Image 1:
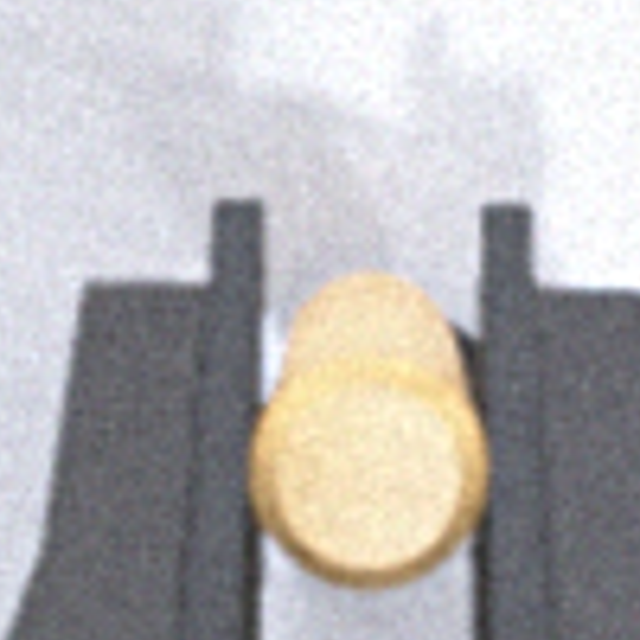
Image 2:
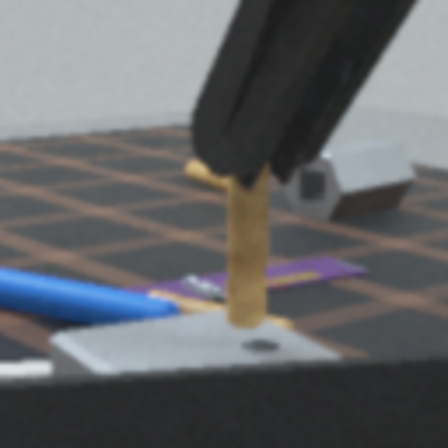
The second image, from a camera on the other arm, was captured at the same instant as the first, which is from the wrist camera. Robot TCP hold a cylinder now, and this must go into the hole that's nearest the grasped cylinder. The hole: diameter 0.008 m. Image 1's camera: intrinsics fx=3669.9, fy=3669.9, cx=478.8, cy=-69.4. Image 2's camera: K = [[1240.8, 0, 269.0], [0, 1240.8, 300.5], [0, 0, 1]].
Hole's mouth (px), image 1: [415, 399]
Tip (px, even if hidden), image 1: [370, 356]
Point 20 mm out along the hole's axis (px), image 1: [420, 444]
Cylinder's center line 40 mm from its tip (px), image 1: [369, 449]
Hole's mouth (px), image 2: [260, 345]
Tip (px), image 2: [245, 324]
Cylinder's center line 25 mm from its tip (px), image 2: [248, 200]
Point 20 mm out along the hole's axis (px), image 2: [263, 247]
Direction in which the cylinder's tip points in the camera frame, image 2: [-0.03, 0.96, 0.27]
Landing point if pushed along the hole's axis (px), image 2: [244, 345]
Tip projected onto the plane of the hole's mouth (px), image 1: [370, 348]
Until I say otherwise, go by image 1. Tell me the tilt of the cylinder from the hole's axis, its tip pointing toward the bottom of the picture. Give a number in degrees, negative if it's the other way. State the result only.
0
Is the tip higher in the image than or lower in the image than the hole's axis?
Higher
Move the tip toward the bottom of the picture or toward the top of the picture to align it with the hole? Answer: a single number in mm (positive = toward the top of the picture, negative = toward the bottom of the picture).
-2.4
